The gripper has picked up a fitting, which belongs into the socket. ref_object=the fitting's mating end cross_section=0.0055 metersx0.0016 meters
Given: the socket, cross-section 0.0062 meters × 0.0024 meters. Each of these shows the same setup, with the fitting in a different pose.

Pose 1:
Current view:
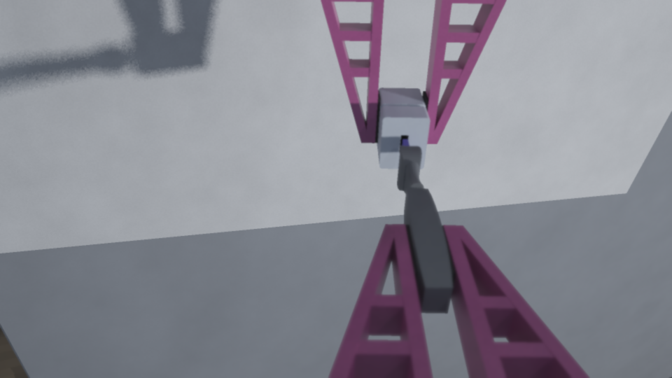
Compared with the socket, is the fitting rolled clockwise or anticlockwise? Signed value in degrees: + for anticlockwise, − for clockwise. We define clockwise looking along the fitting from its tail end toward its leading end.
0.0
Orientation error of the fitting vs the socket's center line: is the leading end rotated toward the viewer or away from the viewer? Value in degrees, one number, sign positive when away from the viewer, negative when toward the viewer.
0.0
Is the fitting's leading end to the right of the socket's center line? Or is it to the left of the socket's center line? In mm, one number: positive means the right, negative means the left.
0
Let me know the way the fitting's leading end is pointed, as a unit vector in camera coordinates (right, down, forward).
[0.01, -0.56, 0.83]

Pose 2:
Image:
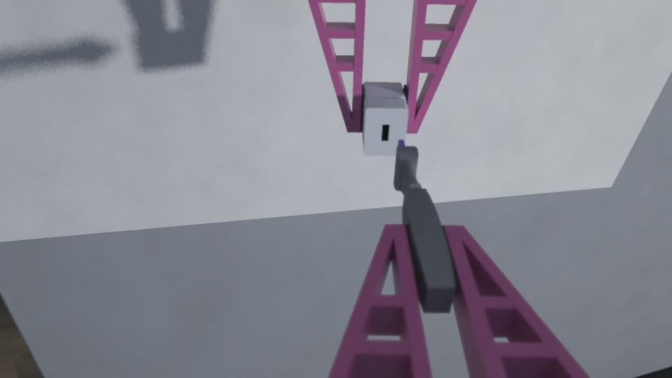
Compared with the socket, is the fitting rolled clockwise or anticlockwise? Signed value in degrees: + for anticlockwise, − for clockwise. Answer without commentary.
0.0
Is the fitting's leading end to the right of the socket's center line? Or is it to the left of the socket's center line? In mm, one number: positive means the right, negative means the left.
+4
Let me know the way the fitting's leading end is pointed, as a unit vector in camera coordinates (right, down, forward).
[-0.02, -0.56, 0.83]

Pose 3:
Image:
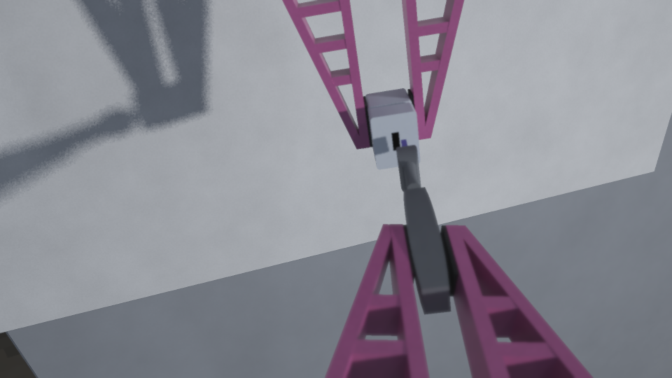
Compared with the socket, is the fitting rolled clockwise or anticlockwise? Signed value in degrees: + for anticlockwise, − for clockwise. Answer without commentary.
+1.3
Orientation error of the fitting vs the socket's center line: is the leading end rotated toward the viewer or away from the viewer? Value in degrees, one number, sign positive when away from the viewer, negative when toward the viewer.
-3.9
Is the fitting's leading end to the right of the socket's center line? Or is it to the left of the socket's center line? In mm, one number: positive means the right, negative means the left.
+2
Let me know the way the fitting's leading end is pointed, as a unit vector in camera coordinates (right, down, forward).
[0.01, -0.56, 0.83]

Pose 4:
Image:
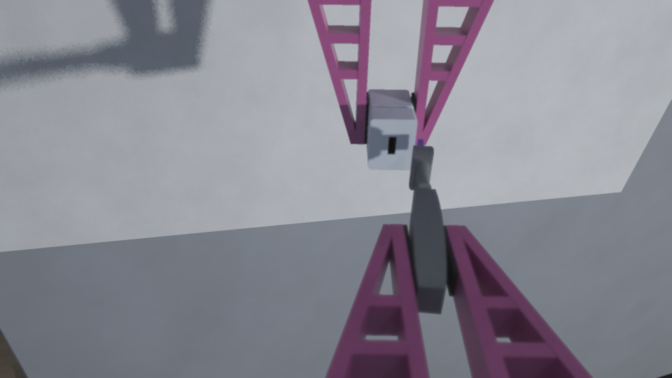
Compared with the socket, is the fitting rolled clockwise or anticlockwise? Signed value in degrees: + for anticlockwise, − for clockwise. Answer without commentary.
0.0
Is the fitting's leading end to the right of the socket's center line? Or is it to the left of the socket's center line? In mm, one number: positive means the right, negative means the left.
+8
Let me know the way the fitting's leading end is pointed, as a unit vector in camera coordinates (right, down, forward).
[0.11, -0.56, 0.82]
